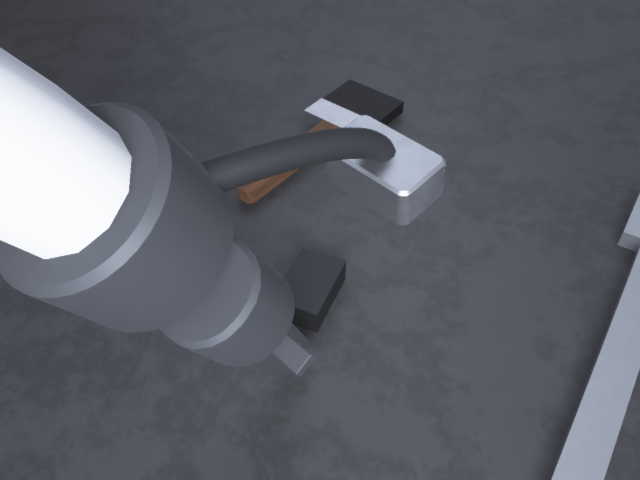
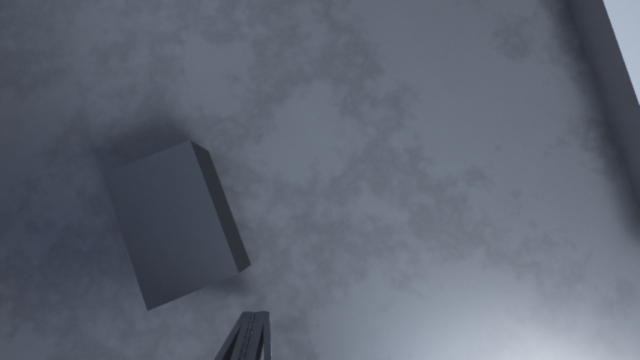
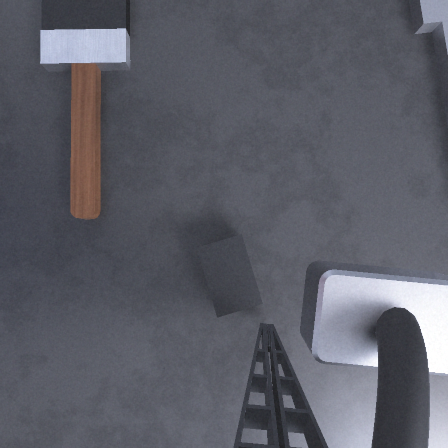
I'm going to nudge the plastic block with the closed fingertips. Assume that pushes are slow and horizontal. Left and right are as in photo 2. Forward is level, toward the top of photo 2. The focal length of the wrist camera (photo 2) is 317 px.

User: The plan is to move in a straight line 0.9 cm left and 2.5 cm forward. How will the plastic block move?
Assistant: It slides, and turns counterclockwise by about 10° (seen from above).

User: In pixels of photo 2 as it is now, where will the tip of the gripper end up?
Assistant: [233, 247]

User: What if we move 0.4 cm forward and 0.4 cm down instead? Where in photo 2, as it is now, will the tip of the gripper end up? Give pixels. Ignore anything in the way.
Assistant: [258, 302]
